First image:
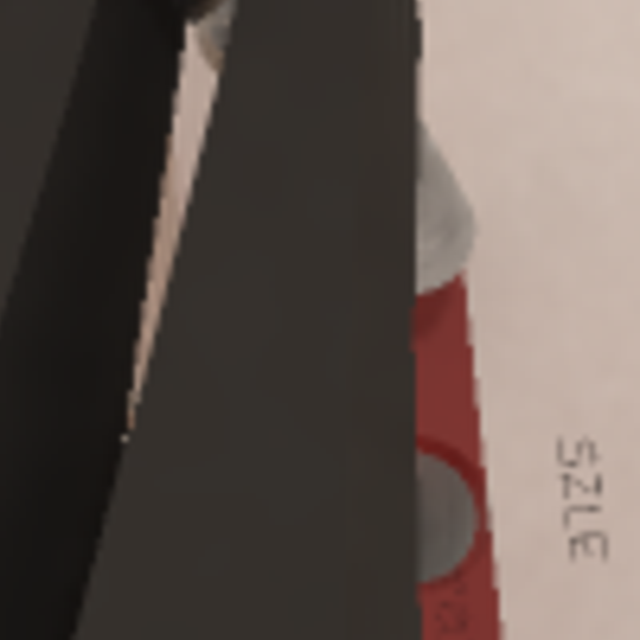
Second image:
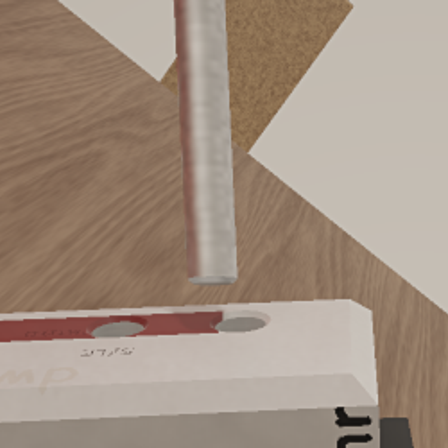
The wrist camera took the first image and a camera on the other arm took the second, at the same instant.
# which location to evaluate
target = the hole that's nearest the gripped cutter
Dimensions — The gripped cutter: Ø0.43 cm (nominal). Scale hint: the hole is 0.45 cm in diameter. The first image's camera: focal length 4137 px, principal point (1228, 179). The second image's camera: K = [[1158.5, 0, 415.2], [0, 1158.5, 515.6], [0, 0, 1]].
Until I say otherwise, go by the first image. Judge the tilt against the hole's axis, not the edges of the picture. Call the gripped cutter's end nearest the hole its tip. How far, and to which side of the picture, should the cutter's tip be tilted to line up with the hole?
24° to the left

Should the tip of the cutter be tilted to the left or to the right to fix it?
The tip should be tilted to the left.

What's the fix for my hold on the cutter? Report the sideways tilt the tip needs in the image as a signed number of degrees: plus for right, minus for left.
-24°

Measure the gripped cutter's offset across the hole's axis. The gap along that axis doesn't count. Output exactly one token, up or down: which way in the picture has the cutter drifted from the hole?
down

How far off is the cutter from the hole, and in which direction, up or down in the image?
2.0 mm down
